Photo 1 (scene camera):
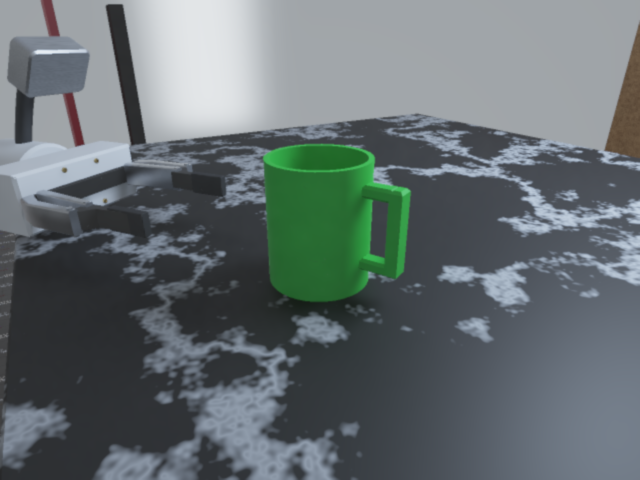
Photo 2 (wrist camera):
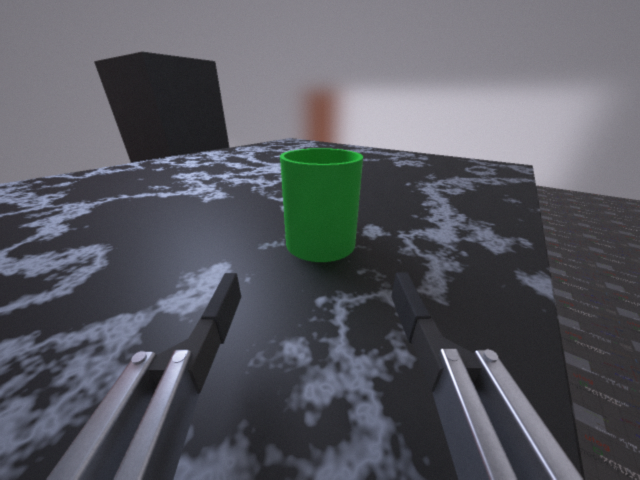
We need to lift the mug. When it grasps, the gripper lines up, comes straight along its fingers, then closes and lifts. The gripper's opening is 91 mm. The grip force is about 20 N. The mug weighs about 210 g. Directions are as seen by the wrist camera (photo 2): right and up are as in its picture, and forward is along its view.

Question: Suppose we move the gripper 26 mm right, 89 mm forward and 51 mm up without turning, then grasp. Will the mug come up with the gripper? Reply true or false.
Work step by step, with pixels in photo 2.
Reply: Open fingertips: (297, 214) and (392, 214)
Their height above the table: 40 mm
Way in: a finger hits the mug at (295, 212).
Answer: false

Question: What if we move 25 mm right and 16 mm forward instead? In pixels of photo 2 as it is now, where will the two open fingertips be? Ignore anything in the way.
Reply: (285, 280) and (423, 280)

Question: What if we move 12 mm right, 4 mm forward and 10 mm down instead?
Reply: (261, 299) and (411, 299)
